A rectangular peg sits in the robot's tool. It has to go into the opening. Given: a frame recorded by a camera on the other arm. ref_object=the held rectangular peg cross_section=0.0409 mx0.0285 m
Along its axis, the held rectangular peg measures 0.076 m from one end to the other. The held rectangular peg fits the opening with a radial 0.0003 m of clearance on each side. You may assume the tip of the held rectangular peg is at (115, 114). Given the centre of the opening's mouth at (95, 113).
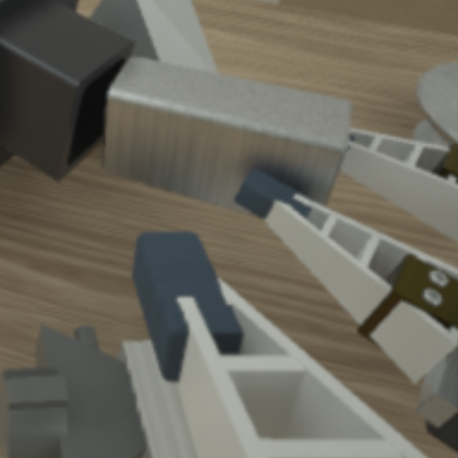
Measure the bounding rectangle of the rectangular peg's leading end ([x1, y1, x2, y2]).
[101, 55, 129, 172]
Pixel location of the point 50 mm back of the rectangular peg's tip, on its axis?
(252, 148)
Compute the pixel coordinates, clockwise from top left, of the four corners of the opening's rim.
(83, 88), (126, 53), (105, 133), (65, 169)
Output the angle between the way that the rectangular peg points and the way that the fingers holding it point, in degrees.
16°
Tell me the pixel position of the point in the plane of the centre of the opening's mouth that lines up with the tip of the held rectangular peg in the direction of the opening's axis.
(102, 107)
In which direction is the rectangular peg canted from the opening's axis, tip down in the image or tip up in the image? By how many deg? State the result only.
Down, 16°
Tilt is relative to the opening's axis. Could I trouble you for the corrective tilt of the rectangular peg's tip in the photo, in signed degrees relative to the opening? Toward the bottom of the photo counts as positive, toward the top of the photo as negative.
-16°
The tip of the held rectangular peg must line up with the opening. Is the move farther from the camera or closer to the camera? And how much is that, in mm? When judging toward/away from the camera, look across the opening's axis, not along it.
Hard to tell from this view: somewhere between 11.0 mm closer and 1.0 mm farther. A closer look or another angle would help.
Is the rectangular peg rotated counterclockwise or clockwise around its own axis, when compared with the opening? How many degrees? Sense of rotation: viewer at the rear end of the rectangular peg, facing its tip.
0°
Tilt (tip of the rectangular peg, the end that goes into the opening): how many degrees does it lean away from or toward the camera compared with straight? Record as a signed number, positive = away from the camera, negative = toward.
-3°
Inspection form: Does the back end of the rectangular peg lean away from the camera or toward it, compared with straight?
The back end leans 3° away from the camera.
